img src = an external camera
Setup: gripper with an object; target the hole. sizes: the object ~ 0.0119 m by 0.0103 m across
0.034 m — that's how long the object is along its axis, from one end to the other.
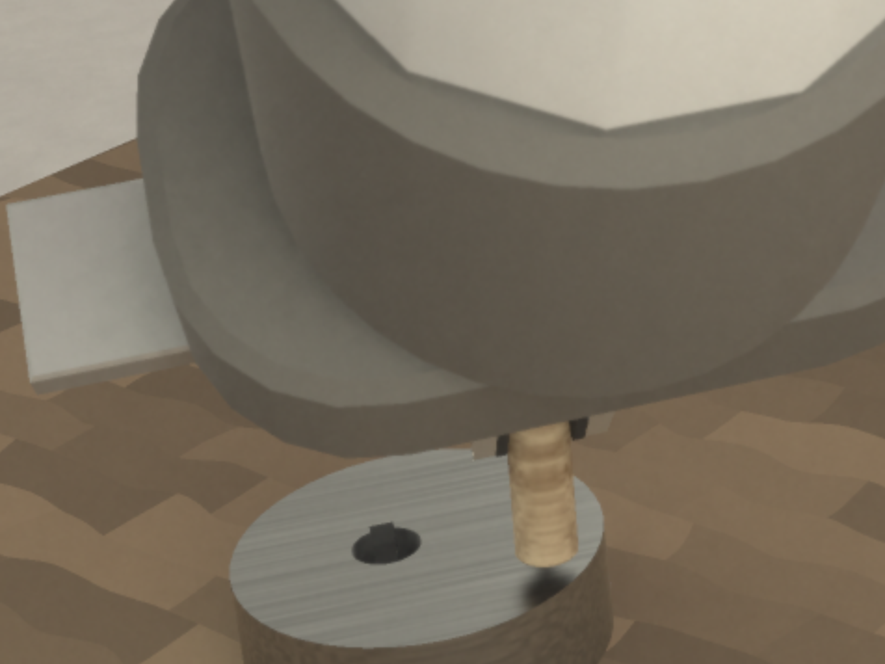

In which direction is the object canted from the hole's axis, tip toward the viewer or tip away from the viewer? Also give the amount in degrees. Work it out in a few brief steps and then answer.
If it were straight, the object would be seen about 59° from end-on
It's seen about 65° from end-on
Its upper end leans 65 - 59 = 6° away from the viewer, so its tip points toward the viewer
Answer: toward, 6°
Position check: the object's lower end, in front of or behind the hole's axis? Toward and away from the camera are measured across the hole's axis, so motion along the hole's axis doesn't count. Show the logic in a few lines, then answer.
Tip at [547, 554], hole at [386, 545]
Gap along the axis ≈ 3.1 mm
Pushed straight in, it lands at [549, 571]
Its miss has a component of 50.3 px toward the viewer
Scale that way ≈ 3.14 px/mm
Offset = 50.3 / 3.14 = 16.0 mm
Answer: in front
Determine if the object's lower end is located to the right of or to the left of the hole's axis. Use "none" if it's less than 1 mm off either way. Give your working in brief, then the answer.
Tip at [547, 554], hole at [386, 545]
Gap along the axis ≈ 3.1 mm
Pushed straight in, it lands at [549, 571]
Its miss has a component of 158.3 px to the right
Scale that way ≈ 6.1 px/mm
Offset = 158.3 / 6.1 = 26.0 mm
Answer: right
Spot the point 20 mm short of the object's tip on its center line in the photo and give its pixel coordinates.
[538, 439]
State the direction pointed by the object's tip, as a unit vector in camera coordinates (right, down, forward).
[0.06, 0.97, 0.22]
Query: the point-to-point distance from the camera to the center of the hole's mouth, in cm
40.9 cm
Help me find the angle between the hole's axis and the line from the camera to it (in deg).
60°
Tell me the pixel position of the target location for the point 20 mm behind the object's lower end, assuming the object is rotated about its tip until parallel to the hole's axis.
[534, 445]
